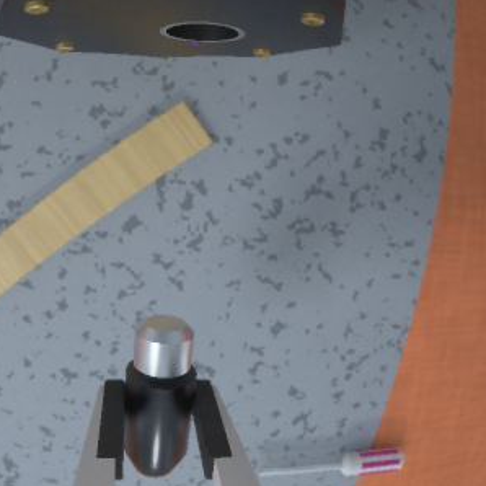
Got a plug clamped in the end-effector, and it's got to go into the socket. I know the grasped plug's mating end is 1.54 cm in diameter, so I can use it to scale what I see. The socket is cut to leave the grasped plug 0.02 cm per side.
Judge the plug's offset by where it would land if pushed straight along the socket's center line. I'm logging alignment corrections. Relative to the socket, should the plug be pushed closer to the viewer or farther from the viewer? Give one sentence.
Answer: It should be pushed closer to the viewer.
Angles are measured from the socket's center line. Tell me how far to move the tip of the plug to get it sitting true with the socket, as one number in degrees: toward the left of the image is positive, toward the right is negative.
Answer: 2.4°
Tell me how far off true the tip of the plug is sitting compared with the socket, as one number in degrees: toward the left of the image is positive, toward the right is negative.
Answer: -2.4°
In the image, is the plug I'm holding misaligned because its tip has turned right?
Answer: Yes
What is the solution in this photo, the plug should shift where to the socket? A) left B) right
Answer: B
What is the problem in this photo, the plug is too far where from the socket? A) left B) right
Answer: A
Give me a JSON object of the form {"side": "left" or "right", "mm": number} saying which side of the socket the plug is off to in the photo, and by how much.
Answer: {"side": "left", "mm": 7.2}
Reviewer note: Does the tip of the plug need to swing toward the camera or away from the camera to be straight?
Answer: The tip needs to swing 2.3° away from the camera.
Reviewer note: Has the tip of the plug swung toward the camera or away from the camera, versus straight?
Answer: The tip has swung 2.3° toward the camera.
